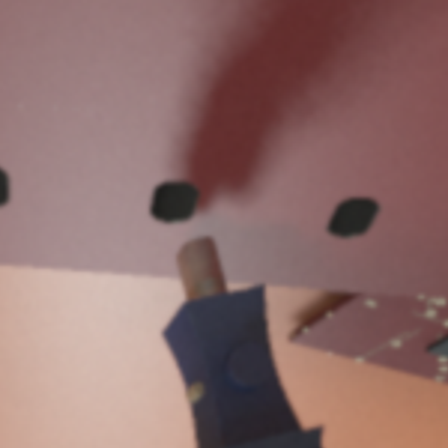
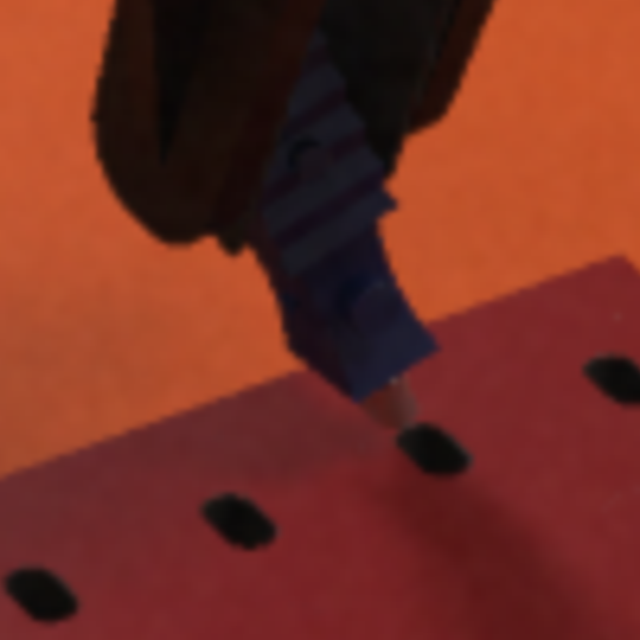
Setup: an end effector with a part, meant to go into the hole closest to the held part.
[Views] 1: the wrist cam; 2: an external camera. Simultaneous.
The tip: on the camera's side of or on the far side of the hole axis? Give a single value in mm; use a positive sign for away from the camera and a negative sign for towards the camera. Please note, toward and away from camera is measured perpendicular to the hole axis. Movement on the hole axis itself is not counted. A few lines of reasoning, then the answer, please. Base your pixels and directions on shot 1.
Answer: Shot 1: tip at [194, 247], hole at [174, 202]
Shot 2: tip at [391, 410], hole at [433, 449]
Let g be the gap along the axis, d the offset away from shot 1's camera, and s the offset to the right in shot 1
s ≈ 2.1 mm
In shot 1 it looks 4.4 mm out along the axis: 0.85 g + 0.53 d - 0.01 s = 4.4
In shot 2 it looks -3.5 mm across the axis (right is positive): -0.64 d - 0.77 s = -3.5
Solving: g = 3.4 mm, d = 2.9 mm
Answer: +2.9

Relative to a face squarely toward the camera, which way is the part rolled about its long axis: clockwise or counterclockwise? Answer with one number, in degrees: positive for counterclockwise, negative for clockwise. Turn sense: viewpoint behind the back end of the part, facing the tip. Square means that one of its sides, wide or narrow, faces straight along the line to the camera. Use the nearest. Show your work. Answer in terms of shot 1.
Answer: Across its tip, its midline runs from [178, 250] to [210, 244]
Square to the camera, that would run from [178, 252] to [210, 243]
So it's rolled about 16° clockwise
Answer: -16

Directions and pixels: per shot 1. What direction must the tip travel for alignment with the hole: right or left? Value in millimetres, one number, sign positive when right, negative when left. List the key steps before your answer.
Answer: Tip at [194, 247], hole at [174, 202]
Gap along the axis ≈ 3.3 mm
Pushed straight in, it lands at [194, 218]
Its miss has a component of 20.3 px right
Scale that way ≈ 9.77 px/mm
Offset = 20.3 / 9.77 = 2.1 mm
Answer: -2.1

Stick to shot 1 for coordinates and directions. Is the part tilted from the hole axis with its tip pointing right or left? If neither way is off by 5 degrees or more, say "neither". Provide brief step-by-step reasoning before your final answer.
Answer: Tip at [194, 247]
20 mm back along its center line: [244, 435]
If it were straight, that would be at [193, 430]
The difference has a component of 52.6 px right
At about 9.91 px/mm, that's 52.6 / 9.91 = 5.3 mm
Its back end leans asin(5.3 / 20) = 15° that way, so its tip points left
Answer: Left

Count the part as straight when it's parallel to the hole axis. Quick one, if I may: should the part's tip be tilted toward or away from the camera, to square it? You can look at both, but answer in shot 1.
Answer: Away

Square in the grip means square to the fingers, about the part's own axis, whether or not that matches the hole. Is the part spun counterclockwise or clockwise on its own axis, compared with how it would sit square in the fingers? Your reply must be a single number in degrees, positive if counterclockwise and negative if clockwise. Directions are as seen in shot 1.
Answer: -14
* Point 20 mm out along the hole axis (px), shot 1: [172, 387]
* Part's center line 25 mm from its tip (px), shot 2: [282, 172]
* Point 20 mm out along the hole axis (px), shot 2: [434, 250]
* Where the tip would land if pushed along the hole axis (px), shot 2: [391, 443]
